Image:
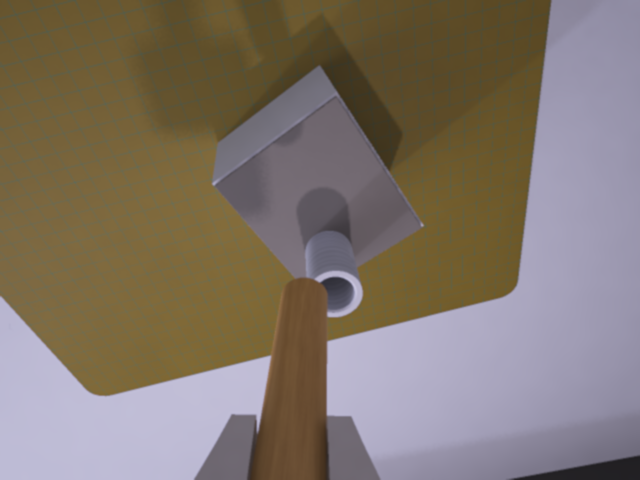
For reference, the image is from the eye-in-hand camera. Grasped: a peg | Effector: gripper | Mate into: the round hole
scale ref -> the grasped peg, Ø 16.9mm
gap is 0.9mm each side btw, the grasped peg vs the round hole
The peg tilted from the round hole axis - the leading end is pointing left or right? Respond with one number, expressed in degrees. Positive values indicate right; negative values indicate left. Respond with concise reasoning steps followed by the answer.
Leading end at (304, 296)
50 mm back along its center line: (294, 412)
If it were straight, that would be at (307, 407)
The difference has a component of 13.9 px left
At about 3.85 px/mm, that's 13.9 / 3.85 = 3.6 mm
Its rear end leans asin(3.6 / 50) = 4° that way, so its leading end points right
=> +4

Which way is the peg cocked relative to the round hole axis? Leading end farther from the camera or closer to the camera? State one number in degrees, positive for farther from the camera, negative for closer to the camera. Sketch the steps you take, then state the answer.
Leading end at (304, 296)
50 mm back along its center line: (294, 412)
If it were straight, that would be at (307, 407)
The difference has a component of 3.5 px farther from the camera
At about 2.72 px/mm, that's 3.5 / 2.72 = 1.3 mm
Its rear end leans asin(1.3 / 50) = 1° that way, so its leading end points closer to the camera
=> -1

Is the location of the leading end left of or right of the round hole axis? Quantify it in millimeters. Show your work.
Leading end at (304, 296), round hole at (334, 294)
Gap along the axis ≈ 31.9 mm
Pushed straight in, it lands at (303, 254)
Its miss has a component of 27.7 px left
Scale that way ≈ 2.24 px/mm
Offset = 27.7 / 2.24 = 12.4 mm
=> Left, 12.4 mm

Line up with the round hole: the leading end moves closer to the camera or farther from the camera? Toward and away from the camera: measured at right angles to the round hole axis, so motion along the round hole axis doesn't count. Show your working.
Leading end at (304, 296), round hole at (334, 294)
Gap along the axis ≈ 31.9 mm
Pushed straight in, it lands at (303, 254)
Its miss has a component of 43.0 px closer to the camera
Scale that way ≈ 1.9 px/mm
Offset = 43.0 / 1.9 = 22.6 mm
=> Farther
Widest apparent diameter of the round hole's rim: 40 px
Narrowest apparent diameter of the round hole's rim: 33 px
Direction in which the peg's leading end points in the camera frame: [0.02, -0.48, 0.88]
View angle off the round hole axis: 35°
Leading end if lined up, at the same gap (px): (341, 341)
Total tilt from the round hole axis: 4°
